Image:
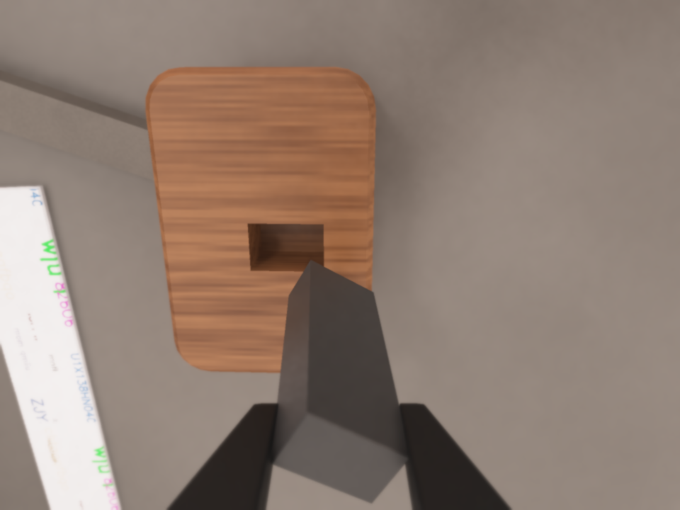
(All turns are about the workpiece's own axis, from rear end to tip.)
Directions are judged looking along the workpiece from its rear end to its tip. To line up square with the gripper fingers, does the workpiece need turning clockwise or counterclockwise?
counterclockwise
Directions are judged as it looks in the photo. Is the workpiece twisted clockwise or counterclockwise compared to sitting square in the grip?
clockwise
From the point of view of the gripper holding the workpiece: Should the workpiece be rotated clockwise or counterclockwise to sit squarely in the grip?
counterclockwise
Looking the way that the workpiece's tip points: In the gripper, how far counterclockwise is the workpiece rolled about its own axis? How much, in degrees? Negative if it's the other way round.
-31
